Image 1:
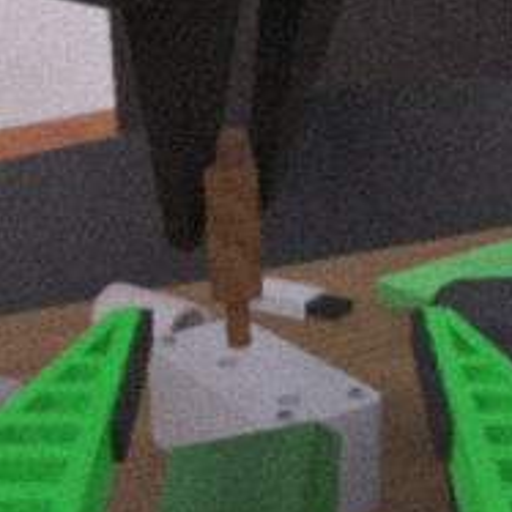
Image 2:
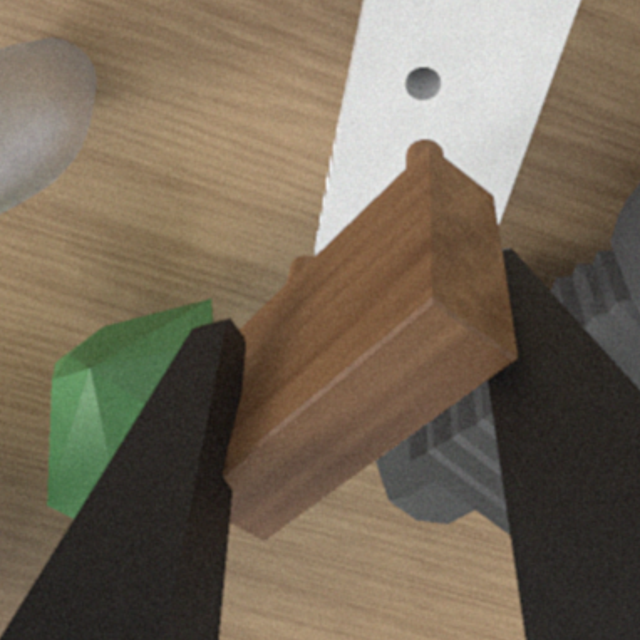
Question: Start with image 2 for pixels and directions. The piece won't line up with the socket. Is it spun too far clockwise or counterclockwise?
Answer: It's spun 28° too far clockwise.
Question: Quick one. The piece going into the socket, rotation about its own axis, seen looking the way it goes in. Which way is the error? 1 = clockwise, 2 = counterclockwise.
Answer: 1
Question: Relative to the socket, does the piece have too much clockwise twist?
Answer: Yes.
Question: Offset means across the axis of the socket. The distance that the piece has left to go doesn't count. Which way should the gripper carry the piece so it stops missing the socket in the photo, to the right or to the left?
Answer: It should carry it to the right.
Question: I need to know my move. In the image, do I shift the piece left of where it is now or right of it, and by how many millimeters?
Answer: Right of it, 6.0 mm
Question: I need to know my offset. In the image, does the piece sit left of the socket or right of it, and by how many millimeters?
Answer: Left of it, 6.0 mm
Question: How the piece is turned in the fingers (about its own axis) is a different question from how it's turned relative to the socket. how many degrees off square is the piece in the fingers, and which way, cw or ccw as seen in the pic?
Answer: 30° ccw
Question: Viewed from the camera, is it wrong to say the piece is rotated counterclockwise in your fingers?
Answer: No
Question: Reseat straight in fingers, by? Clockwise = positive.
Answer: +30°
